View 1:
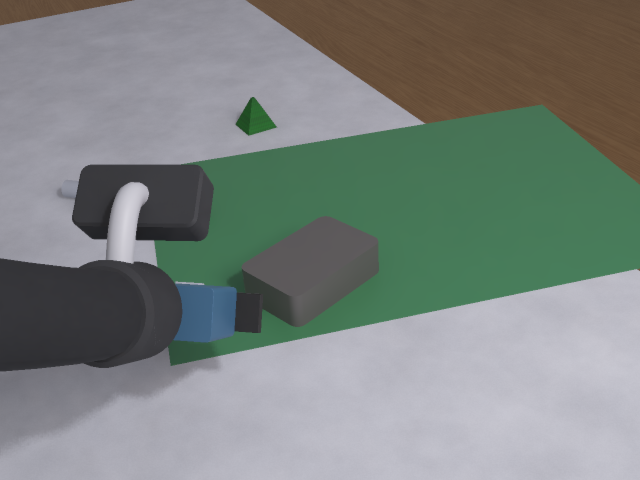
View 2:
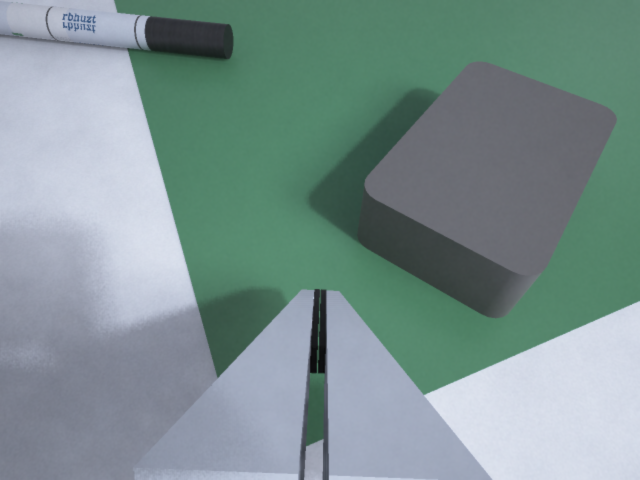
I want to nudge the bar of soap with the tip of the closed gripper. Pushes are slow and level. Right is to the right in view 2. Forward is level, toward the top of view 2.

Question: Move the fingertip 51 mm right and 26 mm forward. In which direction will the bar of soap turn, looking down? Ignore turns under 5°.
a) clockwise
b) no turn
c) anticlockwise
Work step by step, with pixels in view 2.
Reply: The push goes from [320, 300] to [483, 226].
In view 2, it goes mostly right.
The center of mass is at [486, 174]. Projected to the push's height, it's at [494, 157].
The push's line passes below the center of mass.
Pushing right, below the center of mass, turns it counterclockwise.
Answer: c
